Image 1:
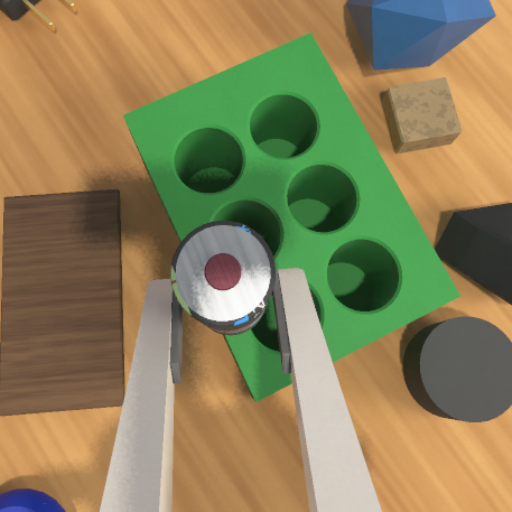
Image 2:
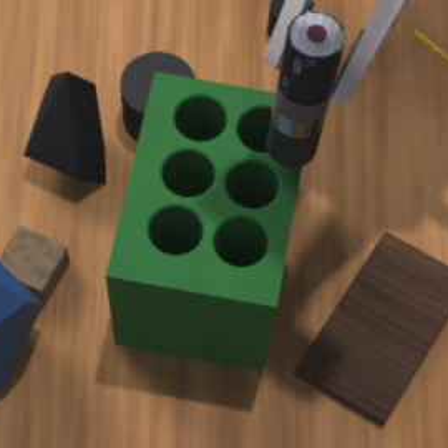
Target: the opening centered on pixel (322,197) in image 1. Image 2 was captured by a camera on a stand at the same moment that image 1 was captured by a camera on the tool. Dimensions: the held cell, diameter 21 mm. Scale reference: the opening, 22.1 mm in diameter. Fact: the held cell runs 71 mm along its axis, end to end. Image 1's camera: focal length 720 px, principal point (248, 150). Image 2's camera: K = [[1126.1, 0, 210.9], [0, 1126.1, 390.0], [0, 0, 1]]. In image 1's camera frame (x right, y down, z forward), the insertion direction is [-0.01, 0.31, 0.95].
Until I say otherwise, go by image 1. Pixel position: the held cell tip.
(230, 298)
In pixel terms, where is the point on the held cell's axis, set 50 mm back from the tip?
(225, 281)
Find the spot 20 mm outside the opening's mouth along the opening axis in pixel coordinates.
(329, 180)
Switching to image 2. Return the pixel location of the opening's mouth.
(188, 172)
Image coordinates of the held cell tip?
(291, 146)
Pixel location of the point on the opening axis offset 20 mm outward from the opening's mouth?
(189, 146)
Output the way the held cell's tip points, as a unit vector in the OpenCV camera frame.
[-0.06, 0.36, 0.93]
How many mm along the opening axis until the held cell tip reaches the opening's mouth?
7 mm
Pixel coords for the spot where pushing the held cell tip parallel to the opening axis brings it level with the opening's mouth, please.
(289, 155)
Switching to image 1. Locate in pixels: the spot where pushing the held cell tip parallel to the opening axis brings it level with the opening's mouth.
(230, 301)
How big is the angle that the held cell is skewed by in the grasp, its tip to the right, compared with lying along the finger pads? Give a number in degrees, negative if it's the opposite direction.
0
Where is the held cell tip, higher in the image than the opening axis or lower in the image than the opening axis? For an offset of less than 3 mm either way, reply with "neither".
Lower
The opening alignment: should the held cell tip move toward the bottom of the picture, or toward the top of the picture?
Up
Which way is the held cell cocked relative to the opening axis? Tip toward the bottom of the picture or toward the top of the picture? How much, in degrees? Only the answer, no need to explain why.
Up, 2 deg
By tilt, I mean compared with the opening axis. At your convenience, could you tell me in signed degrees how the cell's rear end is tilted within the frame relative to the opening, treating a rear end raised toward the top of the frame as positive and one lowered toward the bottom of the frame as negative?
-2°
